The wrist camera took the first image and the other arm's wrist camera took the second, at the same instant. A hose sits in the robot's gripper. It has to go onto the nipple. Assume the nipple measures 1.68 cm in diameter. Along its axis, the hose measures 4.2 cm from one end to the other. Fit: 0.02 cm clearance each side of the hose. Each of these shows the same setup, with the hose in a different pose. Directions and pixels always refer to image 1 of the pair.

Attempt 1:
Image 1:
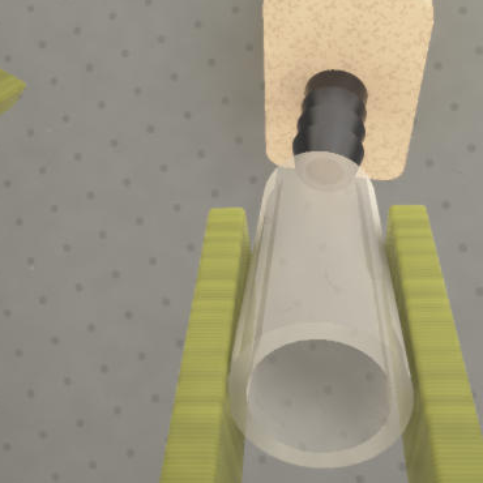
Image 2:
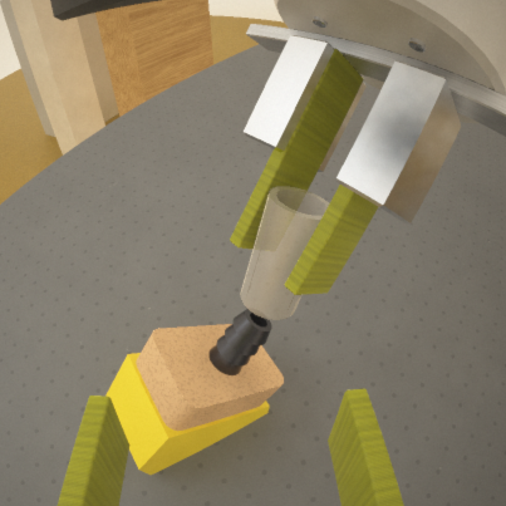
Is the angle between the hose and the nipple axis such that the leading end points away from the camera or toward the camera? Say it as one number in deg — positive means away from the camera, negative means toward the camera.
+19

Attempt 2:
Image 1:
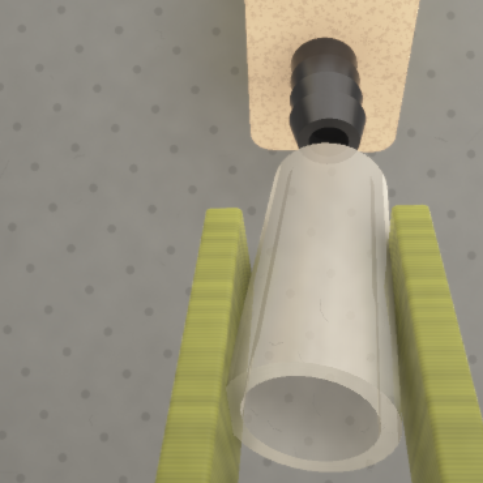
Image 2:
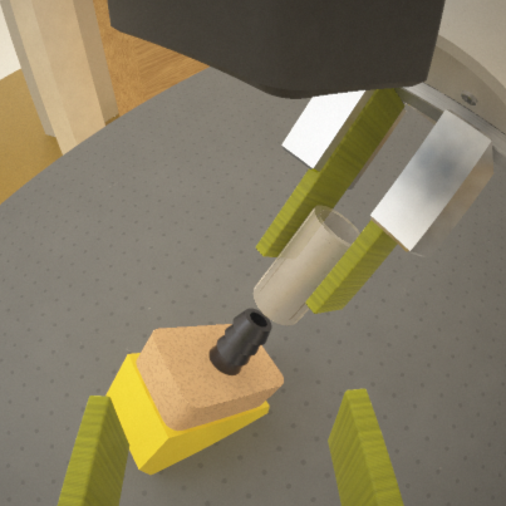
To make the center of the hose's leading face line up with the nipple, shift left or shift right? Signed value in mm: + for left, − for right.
-0.3
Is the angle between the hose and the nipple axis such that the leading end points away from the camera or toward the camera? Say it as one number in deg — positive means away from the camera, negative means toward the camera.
+9
